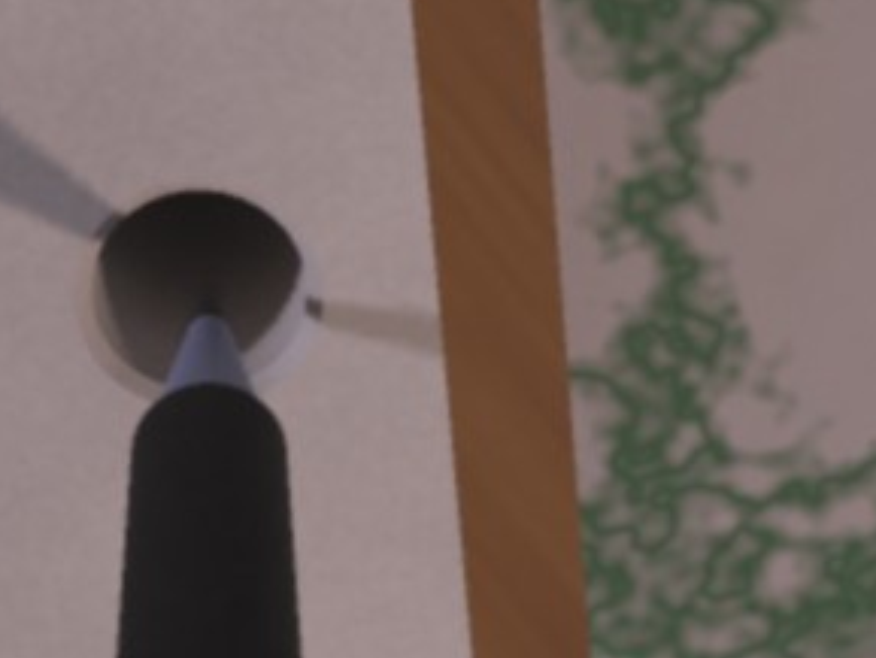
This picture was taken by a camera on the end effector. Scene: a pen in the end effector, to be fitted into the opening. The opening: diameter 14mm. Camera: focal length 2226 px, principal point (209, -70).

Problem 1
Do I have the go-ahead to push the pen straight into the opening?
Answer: Yes. It's lined up and straight, so guide it straight in.
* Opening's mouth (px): (198, 297)
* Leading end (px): (209, 300)
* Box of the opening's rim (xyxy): [89, 195, 308, 397]
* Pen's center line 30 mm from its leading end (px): (209, 548)
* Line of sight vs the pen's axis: 24°
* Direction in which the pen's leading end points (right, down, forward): [0.00, -0.25, 0.97]
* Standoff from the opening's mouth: 1.4 mm
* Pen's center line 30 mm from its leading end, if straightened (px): (209, 548)
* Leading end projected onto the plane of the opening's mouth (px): (209, 291)
